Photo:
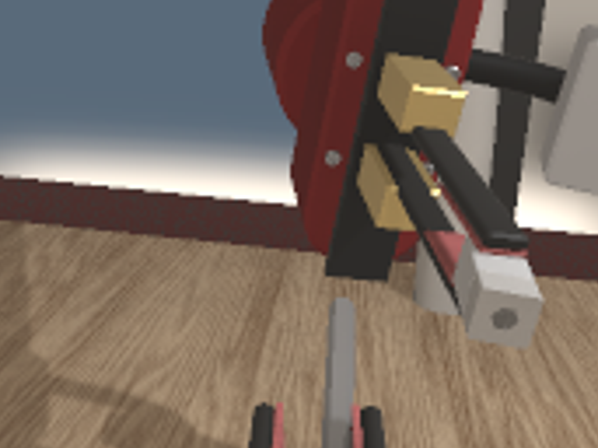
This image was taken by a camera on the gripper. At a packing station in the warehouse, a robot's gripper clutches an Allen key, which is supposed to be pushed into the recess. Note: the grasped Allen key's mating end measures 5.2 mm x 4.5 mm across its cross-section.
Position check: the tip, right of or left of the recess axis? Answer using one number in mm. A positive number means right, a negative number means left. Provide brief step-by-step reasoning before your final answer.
Tip at (342, 306), recess at (504, 319)
Gap along the axis ≈ 4.0 mm
Pushed straight in, it lands at (342, 295)
Its miss has a component of 156.3 px left
Scale that way ≈ 5.04 px/mm
Offset = 156.3 / 5.04 = 31.0 mm
Answer: -31.0

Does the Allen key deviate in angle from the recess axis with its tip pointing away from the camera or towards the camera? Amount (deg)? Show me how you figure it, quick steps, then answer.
If it were straight, the Allen key would be seen about 31° from end-on
It's seen about 39° from end-on
Its back end leans 39 - 31 = 8° away from the camera, so its tip points towards the camera
Answer: towards, 8°

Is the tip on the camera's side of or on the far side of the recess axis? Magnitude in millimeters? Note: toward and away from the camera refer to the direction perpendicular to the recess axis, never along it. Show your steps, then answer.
Tip at (342, 306), recess at (504, 319)
Gap along the axis ≈ 4.0 mm
Pushed straight in, it lands at (342, 295)
Its miss has a component of 46.7 px towards the camera
Scale that way ≈ 4.33 px/mm
Offset = 46.7 / 4.33 = 10.8 mm
Answer: camera's side, 10.8 mm

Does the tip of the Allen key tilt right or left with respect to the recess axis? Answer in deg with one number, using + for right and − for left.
3

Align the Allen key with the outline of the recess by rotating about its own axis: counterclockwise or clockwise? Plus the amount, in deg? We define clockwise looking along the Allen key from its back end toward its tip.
Can't tell exactly from this view: somewhere between 19° clockwise and 18° counterclockwise. A closer look or another angle would help.
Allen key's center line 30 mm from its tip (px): (338, 419)
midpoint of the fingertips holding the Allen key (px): (317, 430)
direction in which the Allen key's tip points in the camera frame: [0.11, -0.50, 0.86]
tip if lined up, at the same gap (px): (508, 330)
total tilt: 8°
